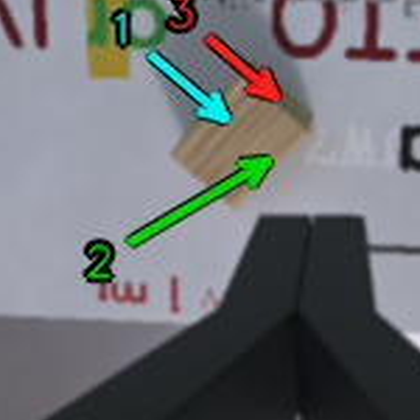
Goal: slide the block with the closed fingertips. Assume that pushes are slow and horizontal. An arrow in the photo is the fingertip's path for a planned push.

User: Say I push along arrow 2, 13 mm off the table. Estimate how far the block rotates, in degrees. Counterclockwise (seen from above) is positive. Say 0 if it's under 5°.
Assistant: 42
